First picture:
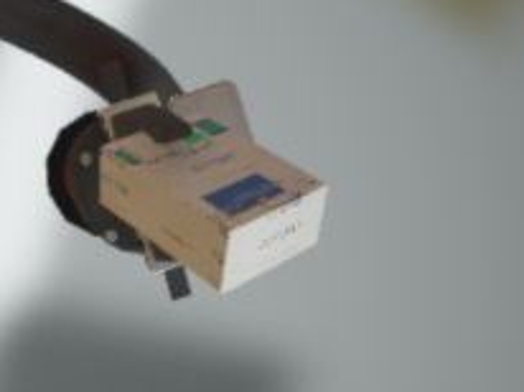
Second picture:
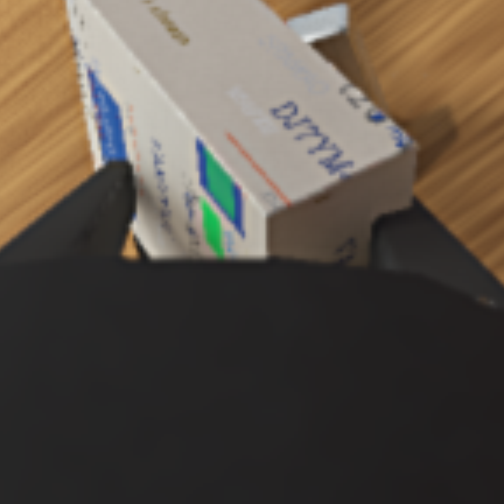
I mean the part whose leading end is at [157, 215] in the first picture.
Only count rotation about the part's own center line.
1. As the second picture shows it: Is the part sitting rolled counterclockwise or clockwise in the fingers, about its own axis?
counterclockwise
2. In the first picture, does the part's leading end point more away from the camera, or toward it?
toward
